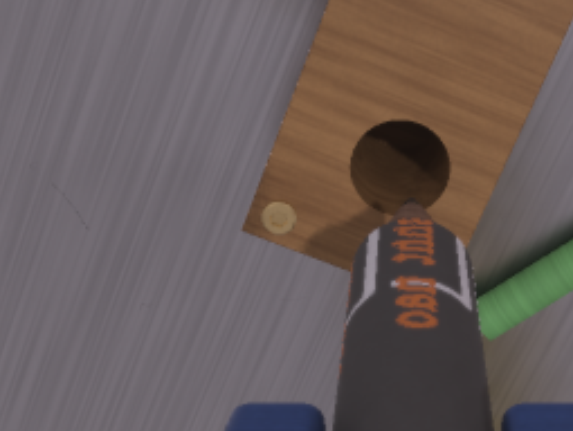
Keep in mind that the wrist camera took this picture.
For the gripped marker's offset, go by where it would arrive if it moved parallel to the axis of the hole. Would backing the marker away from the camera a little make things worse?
No
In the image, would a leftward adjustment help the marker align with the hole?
Yes
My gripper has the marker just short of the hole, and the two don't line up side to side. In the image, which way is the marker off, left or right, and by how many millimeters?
Right, 2 mm
